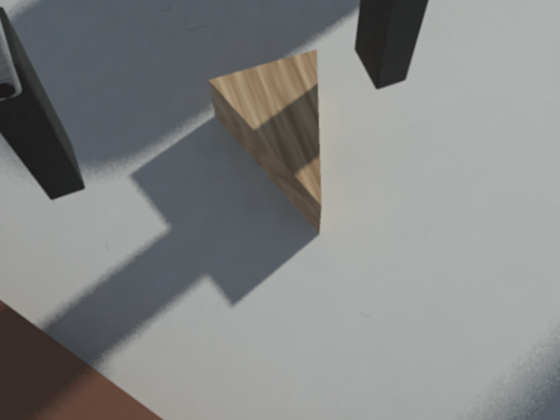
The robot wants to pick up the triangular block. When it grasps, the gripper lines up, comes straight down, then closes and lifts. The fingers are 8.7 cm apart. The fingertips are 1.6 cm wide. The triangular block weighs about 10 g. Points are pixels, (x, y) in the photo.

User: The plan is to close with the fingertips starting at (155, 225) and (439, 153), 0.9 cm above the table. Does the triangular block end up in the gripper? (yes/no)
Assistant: yes
